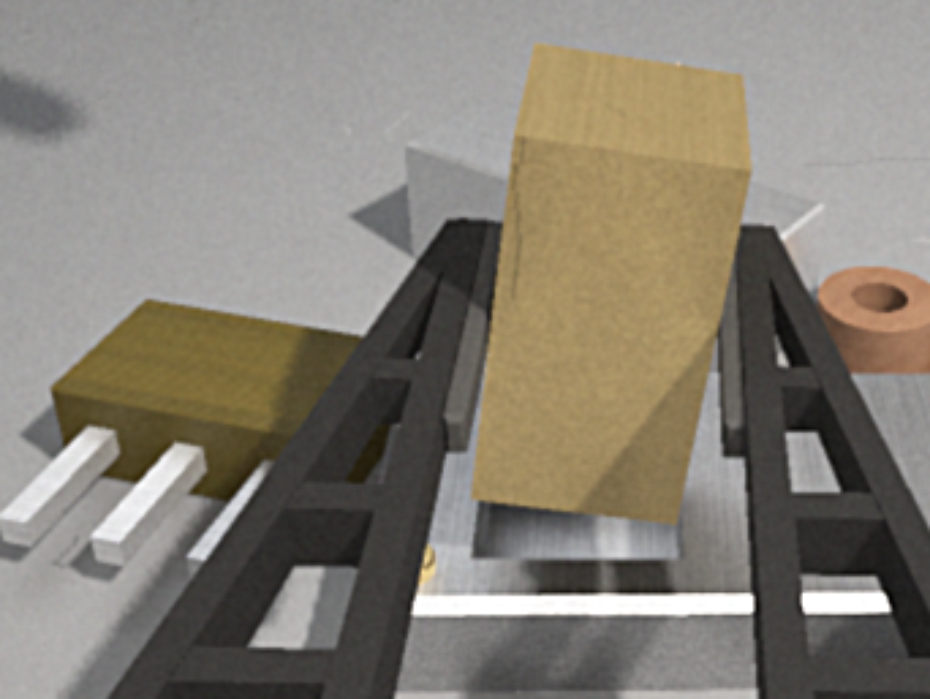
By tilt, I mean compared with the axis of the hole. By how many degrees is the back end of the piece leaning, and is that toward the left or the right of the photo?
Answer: 8°, toward the right.

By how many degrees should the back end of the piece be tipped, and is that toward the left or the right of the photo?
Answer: 8°, toward the left.

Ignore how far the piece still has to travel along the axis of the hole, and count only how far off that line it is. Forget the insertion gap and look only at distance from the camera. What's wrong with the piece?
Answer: Too close to the camera.

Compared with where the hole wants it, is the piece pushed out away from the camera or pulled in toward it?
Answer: Pulled in

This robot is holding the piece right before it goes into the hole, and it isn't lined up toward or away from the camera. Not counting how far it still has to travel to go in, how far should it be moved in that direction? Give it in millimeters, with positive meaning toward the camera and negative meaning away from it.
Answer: -4 mm
